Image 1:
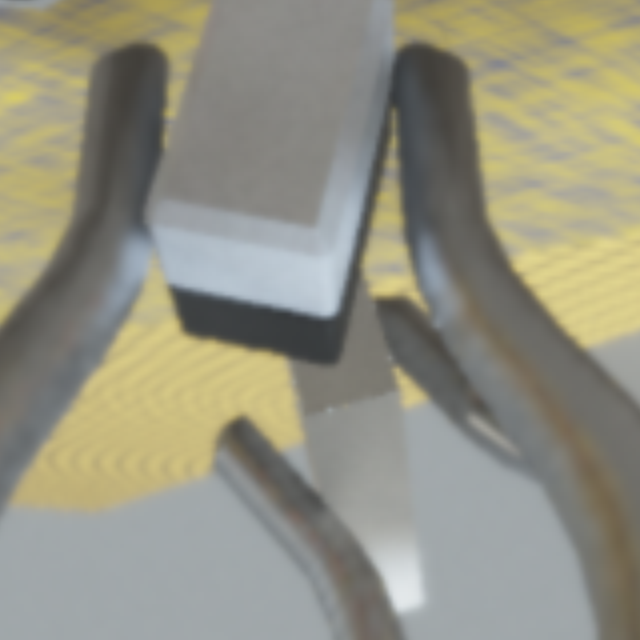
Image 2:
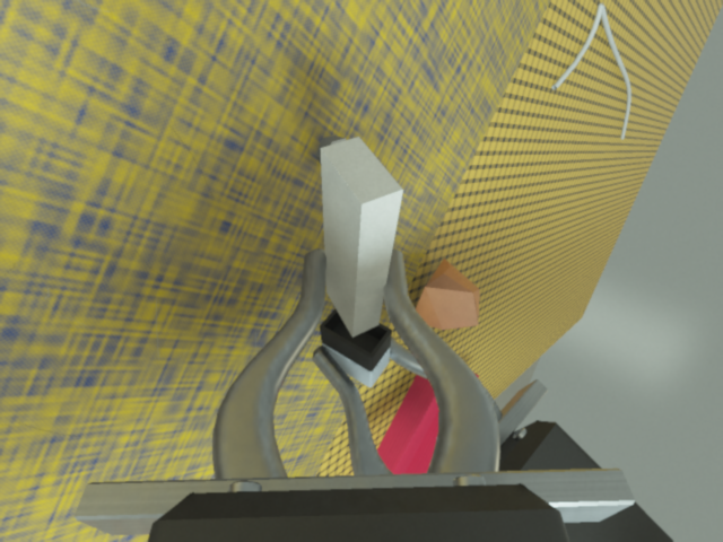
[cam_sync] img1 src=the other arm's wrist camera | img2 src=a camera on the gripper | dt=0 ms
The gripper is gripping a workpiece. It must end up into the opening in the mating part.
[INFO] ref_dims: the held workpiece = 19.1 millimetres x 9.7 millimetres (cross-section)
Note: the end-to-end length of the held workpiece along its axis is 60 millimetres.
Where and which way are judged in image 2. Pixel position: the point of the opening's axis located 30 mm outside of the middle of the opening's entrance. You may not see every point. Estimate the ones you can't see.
[354, 274]
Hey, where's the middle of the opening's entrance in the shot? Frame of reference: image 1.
[289, 229]
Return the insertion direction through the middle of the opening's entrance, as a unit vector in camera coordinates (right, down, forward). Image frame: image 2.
[0.00, 0.68, 0.74]
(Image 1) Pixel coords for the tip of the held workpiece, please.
[328, 318]
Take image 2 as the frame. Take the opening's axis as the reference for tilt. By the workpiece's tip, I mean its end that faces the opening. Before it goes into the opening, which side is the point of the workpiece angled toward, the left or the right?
It's angled toward the left.
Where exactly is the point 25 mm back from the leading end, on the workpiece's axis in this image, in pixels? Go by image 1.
[346, 427]
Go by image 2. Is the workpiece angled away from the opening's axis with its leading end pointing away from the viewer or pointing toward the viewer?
away
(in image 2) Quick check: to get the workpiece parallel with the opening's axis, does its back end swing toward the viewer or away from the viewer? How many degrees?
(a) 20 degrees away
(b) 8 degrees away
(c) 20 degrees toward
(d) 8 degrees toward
b
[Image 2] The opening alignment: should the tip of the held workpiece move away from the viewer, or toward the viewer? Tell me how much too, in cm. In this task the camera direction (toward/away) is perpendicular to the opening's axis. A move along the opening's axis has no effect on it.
0.34 cm away
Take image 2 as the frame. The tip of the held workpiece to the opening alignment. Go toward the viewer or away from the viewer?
away
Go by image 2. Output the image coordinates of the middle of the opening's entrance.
[355, 328]
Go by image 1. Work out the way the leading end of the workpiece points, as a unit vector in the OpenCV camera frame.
[-0.11, -0.62, -0.77]
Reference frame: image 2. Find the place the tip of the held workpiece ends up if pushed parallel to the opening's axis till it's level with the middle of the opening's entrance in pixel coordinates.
[352, 336]
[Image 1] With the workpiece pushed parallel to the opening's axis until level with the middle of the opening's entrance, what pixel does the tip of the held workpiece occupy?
[323, 246]
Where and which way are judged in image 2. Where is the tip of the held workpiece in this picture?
[351, 308]
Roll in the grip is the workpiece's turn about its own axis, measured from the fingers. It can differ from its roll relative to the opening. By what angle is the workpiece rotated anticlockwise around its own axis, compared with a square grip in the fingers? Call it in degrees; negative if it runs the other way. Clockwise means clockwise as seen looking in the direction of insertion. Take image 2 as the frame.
27
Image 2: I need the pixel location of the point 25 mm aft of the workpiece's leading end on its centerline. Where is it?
[354, 264]
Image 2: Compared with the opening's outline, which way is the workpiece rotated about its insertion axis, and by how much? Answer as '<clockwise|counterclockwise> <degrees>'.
clockwise 27
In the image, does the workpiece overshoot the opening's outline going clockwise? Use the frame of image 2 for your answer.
Yes.
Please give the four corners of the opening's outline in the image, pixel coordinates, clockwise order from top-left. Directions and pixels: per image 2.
[341, 305], [387, 331], [370, 353], [323, 326]
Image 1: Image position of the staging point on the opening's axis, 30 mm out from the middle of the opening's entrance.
[303, 348]
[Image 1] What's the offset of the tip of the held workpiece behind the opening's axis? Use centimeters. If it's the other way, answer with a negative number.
-0.20
